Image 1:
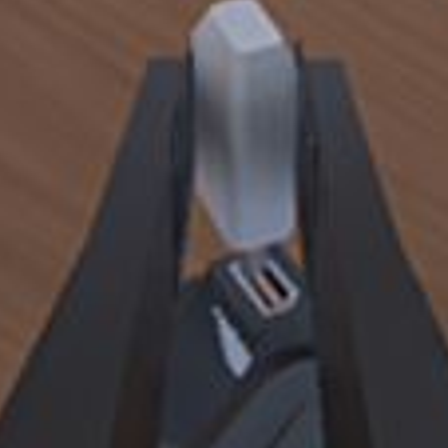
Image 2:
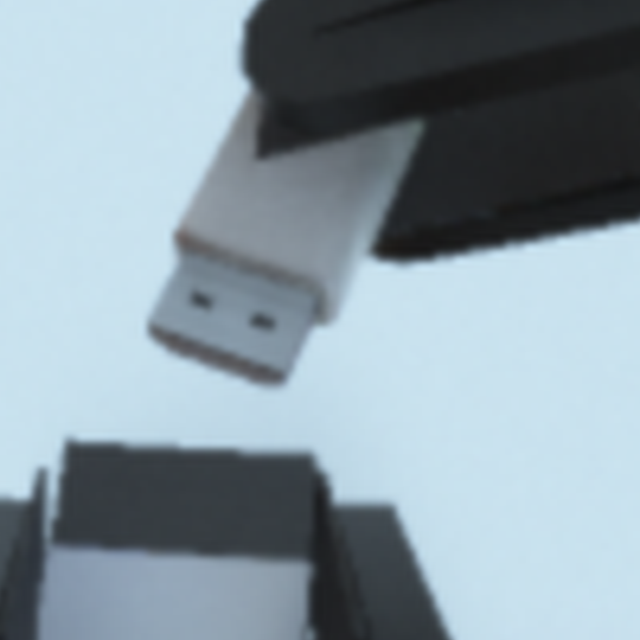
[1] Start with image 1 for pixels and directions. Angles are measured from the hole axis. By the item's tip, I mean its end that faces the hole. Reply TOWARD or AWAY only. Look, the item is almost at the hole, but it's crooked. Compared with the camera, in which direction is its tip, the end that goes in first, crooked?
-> AWAY
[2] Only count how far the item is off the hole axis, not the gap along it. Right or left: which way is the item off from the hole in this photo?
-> It's off to the left.
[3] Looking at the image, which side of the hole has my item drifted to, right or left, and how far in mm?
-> Left, 2.4 mm
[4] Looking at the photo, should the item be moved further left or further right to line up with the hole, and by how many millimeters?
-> Further right, 2.4 mm
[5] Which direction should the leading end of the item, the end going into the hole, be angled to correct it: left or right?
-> right
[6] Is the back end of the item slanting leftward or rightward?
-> It slants rightward.
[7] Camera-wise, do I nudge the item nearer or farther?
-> farther
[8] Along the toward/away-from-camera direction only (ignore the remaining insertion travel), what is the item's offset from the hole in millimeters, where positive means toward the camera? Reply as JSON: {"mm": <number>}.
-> {"mm": 1.7}
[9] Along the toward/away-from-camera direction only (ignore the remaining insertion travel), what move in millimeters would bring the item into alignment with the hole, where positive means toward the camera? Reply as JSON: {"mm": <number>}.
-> {"mm": -1.7}
